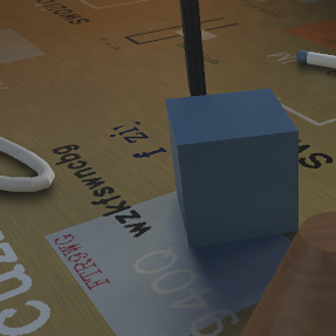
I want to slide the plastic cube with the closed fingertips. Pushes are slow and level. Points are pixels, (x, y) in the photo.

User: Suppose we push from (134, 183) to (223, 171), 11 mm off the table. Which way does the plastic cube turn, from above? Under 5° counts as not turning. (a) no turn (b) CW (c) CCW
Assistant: b

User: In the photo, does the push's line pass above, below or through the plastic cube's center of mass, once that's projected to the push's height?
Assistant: Above it

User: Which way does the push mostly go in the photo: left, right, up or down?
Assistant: right
